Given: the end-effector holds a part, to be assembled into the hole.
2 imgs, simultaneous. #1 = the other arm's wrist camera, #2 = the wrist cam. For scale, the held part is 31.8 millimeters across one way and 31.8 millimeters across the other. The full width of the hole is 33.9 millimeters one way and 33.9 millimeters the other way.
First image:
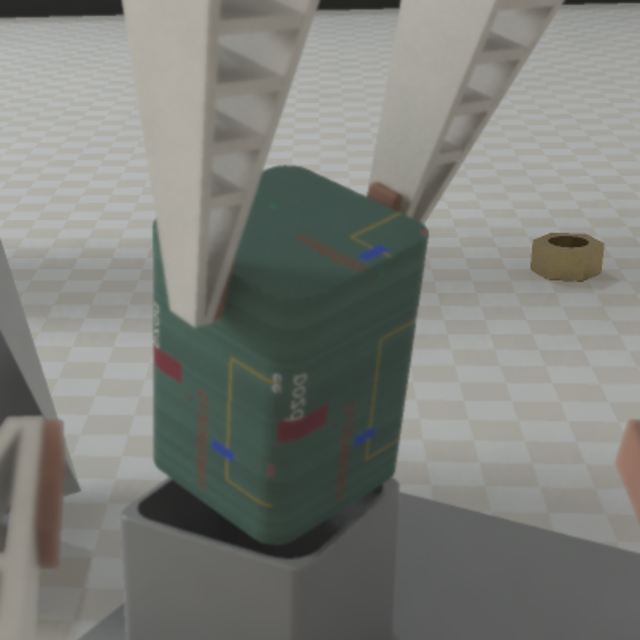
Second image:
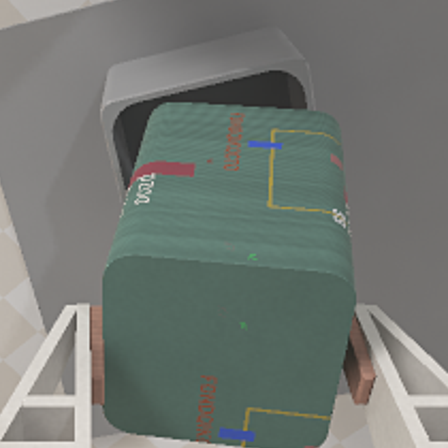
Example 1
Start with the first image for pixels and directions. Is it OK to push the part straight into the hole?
No. Tilt the part's back end 2.8° left and 12.6° to the far side, pivoting on its leading end. Roll it 14.7° counterclockwise, as seen from its back end. Move the part 2.1 mm left and 1.6 mm to the near side. Then push it straight in.
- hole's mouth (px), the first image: (261, 496)
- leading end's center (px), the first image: (273, 463)
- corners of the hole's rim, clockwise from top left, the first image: (124, 512), (229, 439), (394, 480), (300, 565)
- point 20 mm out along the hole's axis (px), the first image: (261, 390)
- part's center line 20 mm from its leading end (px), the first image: (280, 368)
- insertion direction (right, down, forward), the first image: [0.04, 0.90, 0.43]
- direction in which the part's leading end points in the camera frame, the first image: [0.01, 0.79, 0.62]
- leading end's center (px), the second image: (236, 191)
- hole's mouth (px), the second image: (219, 179)
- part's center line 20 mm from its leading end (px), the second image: (230, 254)
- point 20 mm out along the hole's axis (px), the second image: (228, 218)
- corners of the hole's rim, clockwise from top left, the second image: (105, 109), (301, 63), (327, 245), (147, 281)
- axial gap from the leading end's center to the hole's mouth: 5.5 mm
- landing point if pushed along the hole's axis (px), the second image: (233, 181)
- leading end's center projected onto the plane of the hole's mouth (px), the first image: (273, 492)

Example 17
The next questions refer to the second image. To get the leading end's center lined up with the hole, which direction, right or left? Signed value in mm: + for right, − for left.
-2.4

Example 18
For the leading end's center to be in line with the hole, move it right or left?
left
